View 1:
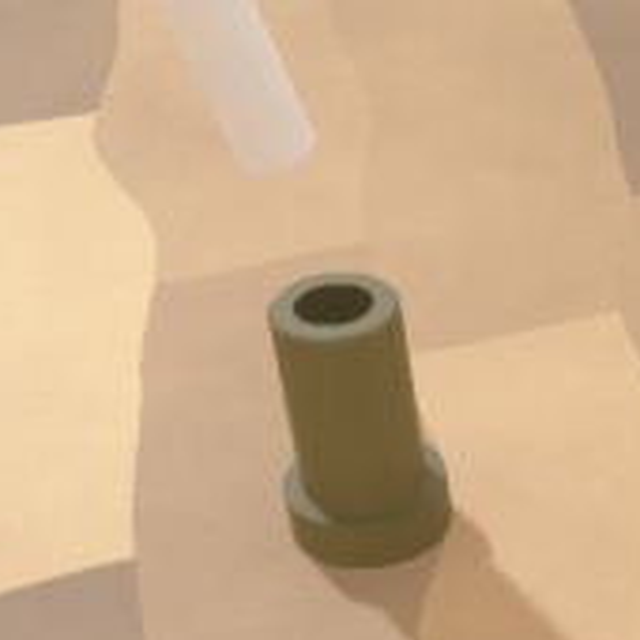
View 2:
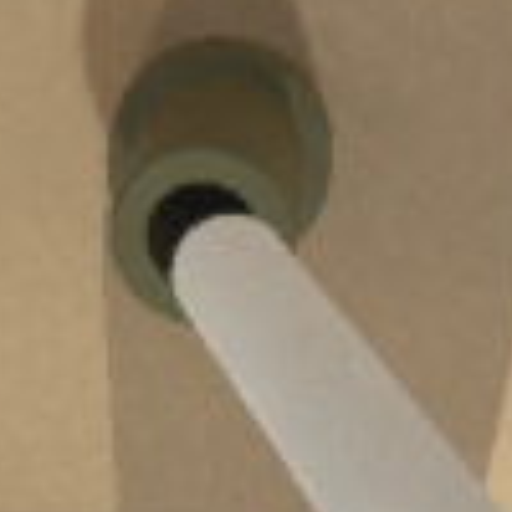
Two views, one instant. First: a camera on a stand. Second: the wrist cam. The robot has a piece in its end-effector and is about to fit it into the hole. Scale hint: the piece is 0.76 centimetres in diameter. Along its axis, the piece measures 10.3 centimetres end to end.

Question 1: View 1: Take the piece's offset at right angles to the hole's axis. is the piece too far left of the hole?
yes

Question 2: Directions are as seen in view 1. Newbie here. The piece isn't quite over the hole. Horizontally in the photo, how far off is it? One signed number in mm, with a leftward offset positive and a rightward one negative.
+2.6 mm

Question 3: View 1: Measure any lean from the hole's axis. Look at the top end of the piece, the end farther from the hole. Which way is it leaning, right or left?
Left

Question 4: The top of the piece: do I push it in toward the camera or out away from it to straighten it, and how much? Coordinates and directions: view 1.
Out away from the camera, 3 degrees

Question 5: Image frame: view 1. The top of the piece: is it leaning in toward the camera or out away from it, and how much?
In toward the camera, 3 degrees

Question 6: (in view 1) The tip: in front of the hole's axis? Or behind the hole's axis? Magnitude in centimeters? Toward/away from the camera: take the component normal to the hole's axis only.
in front, 0.32 cm

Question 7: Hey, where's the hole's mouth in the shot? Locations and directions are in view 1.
x=333, y=304

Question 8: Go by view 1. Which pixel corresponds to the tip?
x=277, y=150

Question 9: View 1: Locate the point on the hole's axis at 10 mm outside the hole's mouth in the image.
x=317, y=214

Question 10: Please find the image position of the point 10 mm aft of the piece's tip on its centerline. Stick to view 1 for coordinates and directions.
x=233, y=56

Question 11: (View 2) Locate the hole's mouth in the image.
x=202, y=237

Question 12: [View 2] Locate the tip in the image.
x=230, y=271

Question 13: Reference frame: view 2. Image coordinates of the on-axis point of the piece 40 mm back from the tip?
x=369, y=460

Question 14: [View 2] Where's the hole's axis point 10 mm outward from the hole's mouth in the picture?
x=194, y=277

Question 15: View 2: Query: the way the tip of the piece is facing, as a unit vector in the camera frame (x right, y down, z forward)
[-0.24, -0.35, 0.91]

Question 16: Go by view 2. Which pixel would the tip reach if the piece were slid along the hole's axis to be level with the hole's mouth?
x=243, y=196

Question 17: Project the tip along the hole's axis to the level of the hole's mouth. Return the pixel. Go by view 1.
x=310, y=324

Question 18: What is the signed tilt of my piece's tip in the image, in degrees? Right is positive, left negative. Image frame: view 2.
-13°
